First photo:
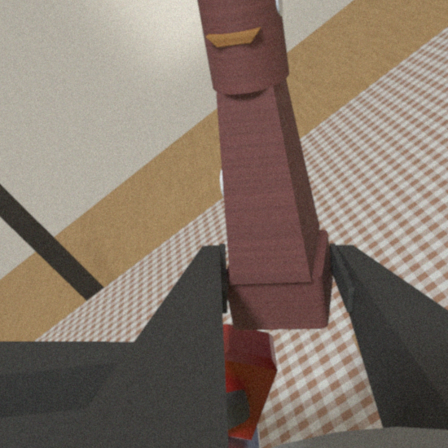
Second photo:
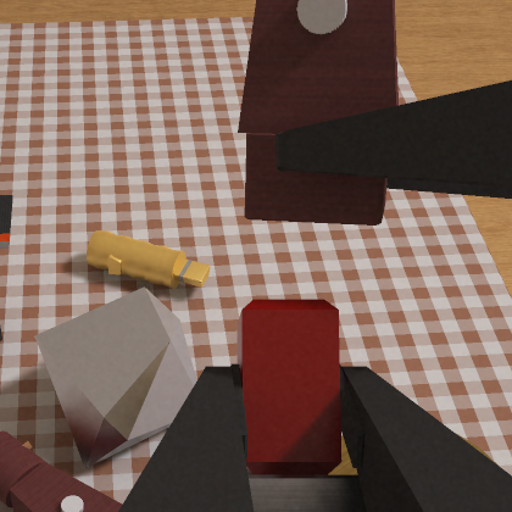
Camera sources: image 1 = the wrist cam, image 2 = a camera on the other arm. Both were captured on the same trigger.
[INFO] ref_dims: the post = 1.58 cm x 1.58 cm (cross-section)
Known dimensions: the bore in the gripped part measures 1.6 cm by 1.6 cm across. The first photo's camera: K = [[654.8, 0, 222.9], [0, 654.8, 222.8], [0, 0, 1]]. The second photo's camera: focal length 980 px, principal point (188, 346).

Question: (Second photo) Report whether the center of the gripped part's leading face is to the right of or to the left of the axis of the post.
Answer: right

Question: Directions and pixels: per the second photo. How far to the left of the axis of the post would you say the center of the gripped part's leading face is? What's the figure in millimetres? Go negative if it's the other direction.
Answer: -5.8

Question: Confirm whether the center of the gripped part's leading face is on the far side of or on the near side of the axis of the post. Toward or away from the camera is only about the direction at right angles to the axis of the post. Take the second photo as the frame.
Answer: far side

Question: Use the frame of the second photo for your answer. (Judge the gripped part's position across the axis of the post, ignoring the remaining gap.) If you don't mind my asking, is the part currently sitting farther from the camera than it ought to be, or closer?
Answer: farther

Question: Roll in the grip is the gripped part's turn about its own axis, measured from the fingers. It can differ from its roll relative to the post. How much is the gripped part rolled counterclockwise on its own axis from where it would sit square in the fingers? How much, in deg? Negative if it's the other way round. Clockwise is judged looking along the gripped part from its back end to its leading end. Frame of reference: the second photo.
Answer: -12.8

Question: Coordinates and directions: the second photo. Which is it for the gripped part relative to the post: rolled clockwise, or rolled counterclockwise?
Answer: clockwise

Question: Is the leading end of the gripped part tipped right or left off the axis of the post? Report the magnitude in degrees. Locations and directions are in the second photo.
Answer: left, 3.3°

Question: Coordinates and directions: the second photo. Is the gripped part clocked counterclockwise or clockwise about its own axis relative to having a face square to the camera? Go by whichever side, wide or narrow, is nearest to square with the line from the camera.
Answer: clockwise

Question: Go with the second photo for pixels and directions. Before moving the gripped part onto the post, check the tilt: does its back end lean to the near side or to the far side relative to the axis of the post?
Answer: near side

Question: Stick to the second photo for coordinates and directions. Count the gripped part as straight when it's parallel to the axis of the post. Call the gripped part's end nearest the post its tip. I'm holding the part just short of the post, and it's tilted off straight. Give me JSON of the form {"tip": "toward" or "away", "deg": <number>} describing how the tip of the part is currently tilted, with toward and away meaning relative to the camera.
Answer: {"tip": "away", "deg": 24.6}
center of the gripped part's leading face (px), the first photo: (285, 303)
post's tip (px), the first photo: (249, 340)
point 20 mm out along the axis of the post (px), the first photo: (271, 278)
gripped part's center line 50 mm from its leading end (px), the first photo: (256, 112)
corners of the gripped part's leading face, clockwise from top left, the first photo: (248, 280), (333, 277), (328, 329), (232, 331)
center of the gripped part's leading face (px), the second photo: (317, 211)
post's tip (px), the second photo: (285, 305)
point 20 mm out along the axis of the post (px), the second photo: (283, 192)
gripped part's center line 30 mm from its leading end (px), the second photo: (326, 34)
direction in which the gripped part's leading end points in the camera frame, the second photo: [-0.01, 0.95, 0.30]
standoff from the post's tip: 17.6 mm
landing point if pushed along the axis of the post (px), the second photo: (319, 309)
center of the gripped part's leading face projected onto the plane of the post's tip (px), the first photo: (264, 358)
